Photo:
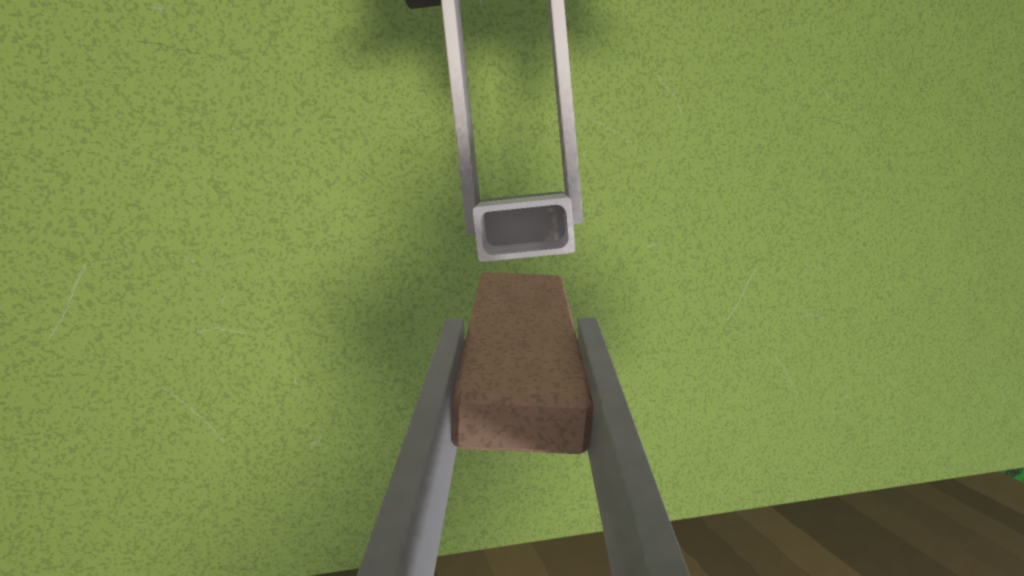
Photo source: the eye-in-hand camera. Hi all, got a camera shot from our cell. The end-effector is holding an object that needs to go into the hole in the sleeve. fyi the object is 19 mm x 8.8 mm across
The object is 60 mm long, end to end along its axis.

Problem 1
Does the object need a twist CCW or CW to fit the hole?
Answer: It needs a 9° twist CCW.
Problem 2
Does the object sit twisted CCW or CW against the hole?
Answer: It sits twisted 9° CW.
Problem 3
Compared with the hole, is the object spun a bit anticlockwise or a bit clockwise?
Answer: clockwise
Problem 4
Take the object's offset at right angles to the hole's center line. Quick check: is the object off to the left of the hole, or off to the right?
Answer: It's off to the left.
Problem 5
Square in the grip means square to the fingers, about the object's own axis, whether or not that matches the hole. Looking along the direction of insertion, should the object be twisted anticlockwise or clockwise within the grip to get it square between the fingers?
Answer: anticlockwise
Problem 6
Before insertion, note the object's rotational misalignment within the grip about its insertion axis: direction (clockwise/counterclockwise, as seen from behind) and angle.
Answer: Clockwise, 3°
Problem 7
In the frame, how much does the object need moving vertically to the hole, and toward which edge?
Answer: 13.2 mm, toward the top edge
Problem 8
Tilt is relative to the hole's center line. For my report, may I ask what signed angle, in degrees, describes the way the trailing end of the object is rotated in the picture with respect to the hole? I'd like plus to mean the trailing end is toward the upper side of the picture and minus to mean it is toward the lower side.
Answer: -4°
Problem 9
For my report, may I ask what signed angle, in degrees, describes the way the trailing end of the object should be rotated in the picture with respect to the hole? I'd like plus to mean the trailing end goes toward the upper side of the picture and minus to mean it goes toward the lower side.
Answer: +4°
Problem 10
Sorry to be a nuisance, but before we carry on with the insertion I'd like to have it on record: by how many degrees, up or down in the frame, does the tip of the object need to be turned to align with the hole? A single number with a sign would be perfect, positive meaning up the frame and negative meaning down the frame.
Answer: -4°
